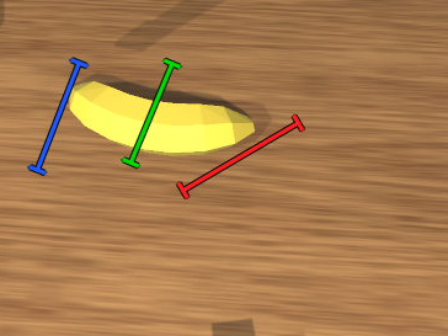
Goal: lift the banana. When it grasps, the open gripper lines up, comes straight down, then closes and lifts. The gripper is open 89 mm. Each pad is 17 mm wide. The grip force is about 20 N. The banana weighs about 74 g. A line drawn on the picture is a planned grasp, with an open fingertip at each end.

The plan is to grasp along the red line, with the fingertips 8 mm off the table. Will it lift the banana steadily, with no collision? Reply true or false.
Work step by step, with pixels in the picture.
Open fingertips: (183, 190) and (298, 123)
Way in: clear.
The fingers overlap it by 5 mm from their tips.
They meet a corner or a slope.
That's too steep for friction to hold.
Answer: false
